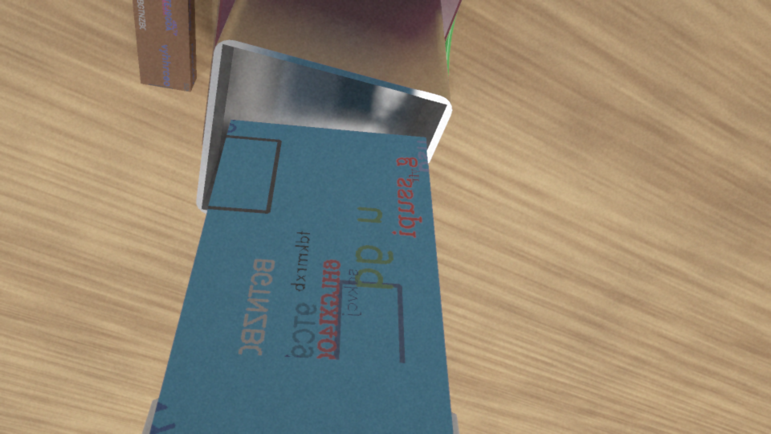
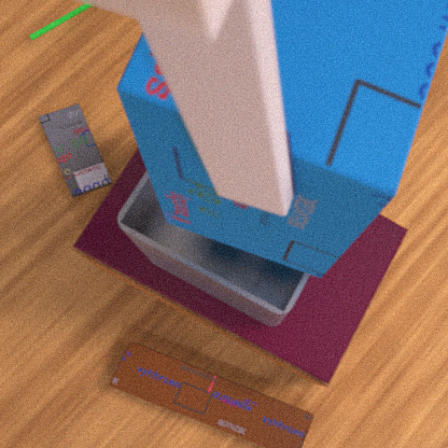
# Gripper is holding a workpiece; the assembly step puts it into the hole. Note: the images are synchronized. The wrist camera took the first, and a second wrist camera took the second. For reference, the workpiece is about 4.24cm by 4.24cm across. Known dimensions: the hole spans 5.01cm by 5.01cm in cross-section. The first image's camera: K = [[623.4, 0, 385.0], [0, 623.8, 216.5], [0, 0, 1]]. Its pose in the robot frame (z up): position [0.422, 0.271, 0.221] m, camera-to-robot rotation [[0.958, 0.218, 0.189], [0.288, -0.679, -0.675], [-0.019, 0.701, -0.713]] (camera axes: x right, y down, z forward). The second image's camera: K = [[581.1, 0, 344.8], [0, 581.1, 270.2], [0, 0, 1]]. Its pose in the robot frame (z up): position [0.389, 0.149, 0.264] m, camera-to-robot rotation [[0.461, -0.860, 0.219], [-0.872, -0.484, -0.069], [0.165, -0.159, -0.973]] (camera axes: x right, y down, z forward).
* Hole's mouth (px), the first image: [314, 161]
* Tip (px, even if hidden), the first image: [324, 196]
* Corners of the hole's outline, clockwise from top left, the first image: [222, 43], [448, 104], [383, 248], [201, 209]
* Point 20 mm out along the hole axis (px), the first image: [305, 218]
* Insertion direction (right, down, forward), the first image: [0.02, -0.70, 0.71]
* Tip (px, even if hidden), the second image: [271, 180]
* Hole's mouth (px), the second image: [248, 190]
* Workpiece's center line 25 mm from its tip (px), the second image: [279, 143]
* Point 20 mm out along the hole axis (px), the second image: [248, 167]
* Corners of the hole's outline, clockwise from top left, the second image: [214, 75], [366, 162], [283, 311], [119, 222]
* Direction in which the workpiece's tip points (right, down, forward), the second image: [-0.20, 0.18, 0.96]
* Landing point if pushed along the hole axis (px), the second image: [270, 187]
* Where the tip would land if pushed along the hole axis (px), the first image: [326, 179]
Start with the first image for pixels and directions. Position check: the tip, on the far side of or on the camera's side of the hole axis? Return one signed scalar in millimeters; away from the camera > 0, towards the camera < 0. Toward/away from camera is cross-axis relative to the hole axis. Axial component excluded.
5.2
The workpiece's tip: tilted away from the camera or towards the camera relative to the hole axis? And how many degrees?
1° towards
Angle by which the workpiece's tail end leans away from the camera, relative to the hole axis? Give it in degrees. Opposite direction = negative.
1
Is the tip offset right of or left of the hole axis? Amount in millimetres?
3.6 mm right
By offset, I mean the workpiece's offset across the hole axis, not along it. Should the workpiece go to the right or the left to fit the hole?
It should go to the left.
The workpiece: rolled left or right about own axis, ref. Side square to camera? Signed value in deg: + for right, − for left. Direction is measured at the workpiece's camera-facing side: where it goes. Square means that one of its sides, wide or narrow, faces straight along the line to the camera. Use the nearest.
0
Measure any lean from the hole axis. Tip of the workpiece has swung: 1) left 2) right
1
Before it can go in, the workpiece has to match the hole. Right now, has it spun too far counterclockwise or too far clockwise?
counterclockwise
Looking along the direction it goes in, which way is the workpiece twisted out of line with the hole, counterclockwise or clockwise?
It's twisted 10° counterclockwise out of line.
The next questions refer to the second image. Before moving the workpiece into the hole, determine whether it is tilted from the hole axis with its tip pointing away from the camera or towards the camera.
Towards
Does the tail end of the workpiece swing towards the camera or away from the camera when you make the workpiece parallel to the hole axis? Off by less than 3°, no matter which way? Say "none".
none
